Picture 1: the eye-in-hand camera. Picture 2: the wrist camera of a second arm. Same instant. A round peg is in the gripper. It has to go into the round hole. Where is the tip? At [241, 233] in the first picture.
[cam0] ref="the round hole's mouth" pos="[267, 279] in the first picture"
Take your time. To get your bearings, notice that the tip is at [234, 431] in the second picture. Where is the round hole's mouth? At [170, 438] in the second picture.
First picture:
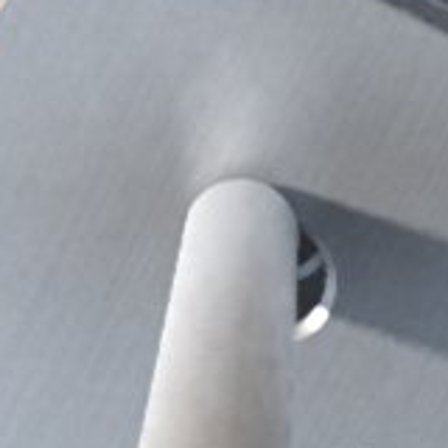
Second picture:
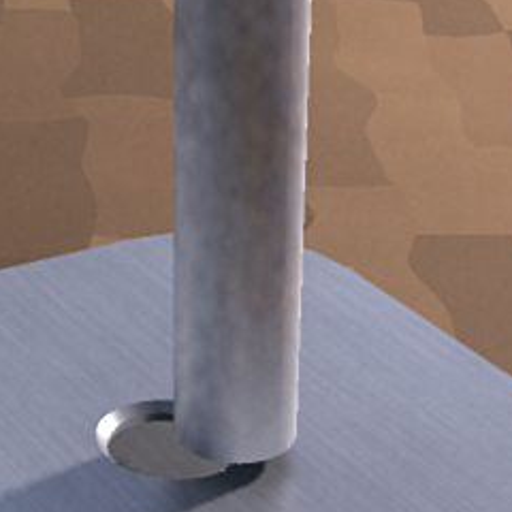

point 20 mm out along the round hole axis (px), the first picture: [256, 370]
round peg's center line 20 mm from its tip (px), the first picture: [229, 333]
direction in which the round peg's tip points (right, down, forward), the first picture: [0.07, -0.16, 0.99]
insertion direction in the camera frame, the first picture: [0.08, -0.09, 0.99]
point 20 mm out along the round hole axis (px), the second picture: [185, 230]
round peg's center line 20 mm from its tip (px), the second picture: [238, 218]
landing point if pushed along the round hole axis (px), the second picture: [233, 444]
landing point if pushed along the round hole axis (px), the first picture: [242, 228]
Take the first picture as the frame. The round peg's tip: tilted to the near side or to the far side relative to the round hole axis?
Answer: near side
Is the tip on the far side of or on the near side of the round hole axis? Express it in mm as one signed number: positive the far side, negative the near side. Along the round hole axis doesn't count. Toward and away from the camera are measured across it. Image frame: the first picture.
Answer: -4.5
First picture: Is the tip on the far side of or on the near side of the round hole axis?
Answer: near side
